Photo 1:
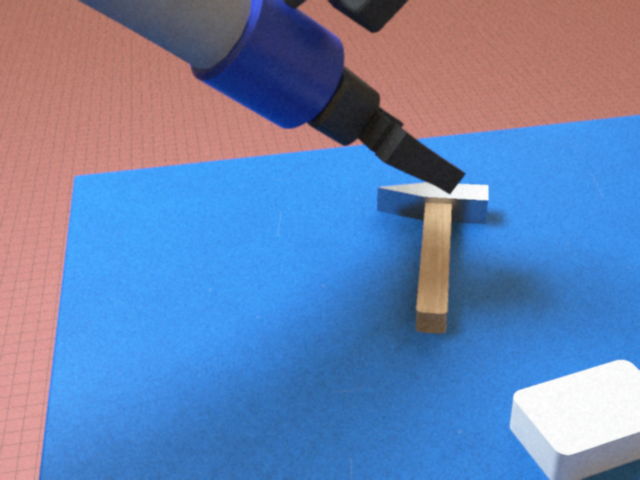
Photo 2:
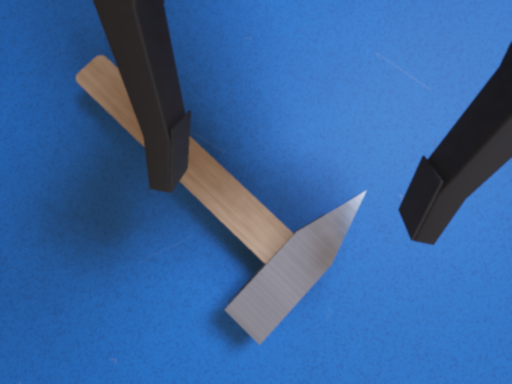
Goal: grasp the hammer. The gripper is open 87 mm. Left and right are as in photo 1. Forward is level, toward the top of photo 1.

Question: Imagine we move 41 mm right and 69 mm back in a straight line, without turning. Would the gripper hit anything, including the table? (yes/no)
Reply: no
